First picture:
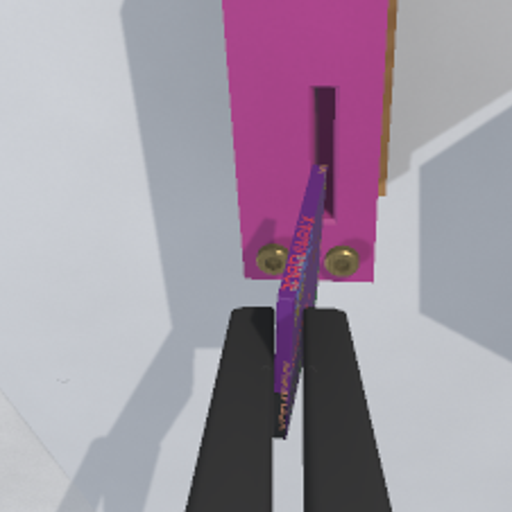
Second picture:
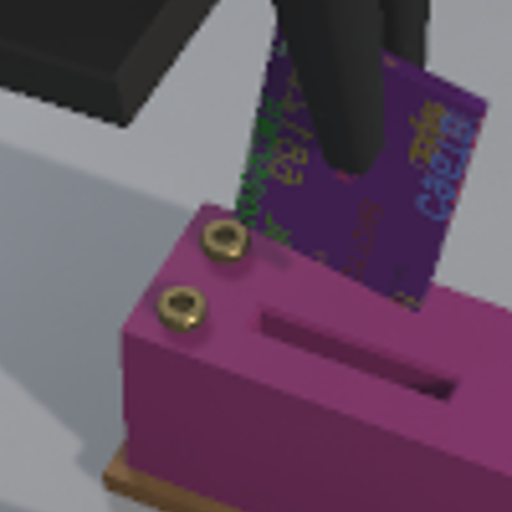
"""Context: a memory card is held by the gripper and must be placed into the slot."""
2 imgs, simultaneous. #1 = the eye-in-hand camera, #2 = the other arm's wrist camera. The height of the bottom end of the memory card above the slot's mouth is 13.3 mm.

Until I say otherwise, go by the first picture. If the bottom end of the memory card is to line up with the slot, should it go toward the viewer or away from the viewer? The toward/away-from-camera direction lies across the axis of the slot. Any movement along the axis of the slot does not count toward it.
toward

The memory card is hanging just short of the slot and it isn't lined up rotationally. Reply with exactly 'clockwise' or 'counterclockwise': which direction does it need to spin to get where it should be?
counterclockwise

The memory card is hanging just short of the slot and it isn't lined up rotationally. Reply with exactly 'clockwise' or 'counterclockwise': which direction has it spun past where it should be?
clockwise

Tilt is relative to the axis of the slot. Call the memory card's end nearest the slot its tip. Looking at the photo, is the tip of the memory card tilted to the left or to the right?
To the right.

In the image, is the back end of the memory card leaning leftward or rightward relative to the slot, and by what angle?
Leftward, 5.0°

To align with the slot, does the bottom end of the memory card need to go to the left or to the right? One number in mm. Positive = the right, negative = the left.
0.5

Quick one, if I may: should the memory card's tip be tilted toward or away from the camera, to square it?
Toward

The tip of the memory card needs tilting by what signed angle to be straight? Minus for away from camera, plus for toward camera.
+7.0°
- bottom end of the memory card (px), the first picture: (314, 234)
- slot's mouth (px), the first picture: (324, 159)
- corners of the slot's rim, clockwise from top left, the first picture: (313, 89), (334, 89), (333, 221), (314, 221)
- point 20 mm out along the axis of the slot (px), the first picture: (317, 244)
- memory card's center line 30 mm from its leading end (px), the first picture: (284, 363)
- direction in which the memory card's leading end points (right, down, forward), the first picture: [0.15, -0.65, 0.74]
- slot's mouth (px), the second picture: (352, 352)
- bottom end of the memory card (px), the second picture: (327, 261)
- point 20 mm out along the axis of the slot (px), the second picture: (359, 238)
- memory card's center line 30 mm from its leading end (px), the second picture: (380, 69)
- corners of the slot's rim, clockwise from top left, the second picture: (261, 307), (456, 379), (446, 398), (250, 326)
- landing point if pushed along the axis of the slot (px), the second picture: (324, 336)
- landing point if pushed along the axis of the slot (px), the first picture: (319, 180)
